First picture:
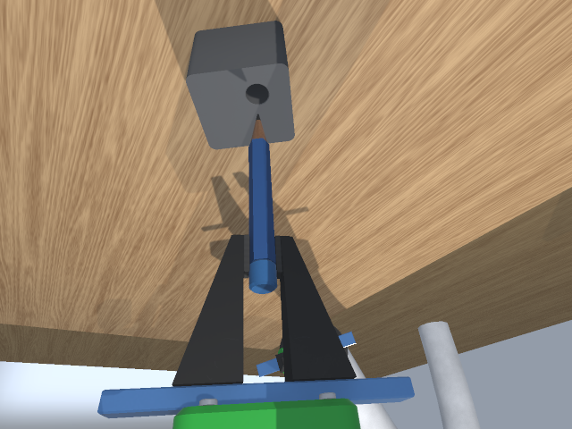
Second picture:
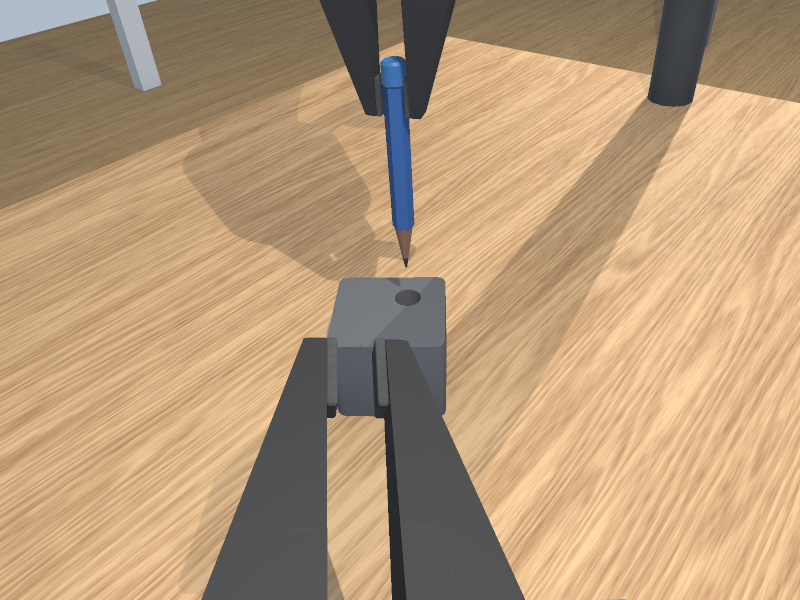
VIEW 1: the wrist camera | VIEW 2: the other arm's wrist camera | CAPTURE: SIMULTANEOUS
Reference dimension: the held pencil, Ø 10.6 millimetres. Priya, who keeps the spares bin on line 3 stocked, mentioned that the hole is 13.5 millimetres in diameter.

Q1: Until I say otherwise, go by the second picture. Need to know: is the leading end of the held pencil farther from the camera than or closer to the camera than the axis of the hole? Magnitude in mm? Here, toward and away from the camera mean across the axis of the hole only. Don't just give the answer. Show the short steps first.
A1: The second picture: leading end at (406, 266), hole at (407, 297)
The first picture: leading end at (258, 114), hole at (257, 94)
Let g be the gap along the axis, d the offset away from the second picture's camera, and s the offset to the right in the second picture
s ≈ 0.2 mm
In the second picture it looks 15.3 mm out along the axis: 0.78 g + 0.62 d = 15.3
In the first picture it looks 10.4 mm out along the axis: 0.56 g - 0.81 d - 0.19 s = 10.4
Solving: g = 19.3 mm, d = 0.4 mm
Final answer: 0.4 mm farther

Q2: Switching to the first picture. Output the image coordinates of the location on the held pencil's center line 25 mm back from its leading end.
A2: (258, 145)

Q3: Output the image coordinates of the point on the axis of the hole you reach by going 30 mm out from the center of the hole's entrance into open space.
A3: (258, 127)

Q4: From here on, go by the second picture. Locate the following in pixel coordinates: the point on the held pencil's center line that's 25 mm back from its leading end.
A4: (403, 224)

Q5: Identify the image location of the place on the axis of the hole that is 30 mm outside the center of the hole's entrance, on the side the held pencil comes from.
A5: (404, 249)

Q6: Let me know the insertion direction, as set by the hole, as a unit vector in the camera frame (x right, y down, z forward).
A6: [0.06, 0.78, 0.63]

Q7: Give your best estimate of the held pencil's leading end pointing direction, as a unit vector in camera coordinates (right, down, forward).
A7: [0.06, 0.78, 0.63]

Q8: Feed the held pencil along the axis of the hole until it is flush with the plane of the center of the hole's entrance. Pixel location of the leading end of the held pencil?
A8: (408, 296)

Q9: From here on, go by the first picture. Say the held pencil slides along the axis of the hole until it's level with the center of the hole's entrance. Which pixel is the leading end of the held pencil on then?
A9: (257, 94)
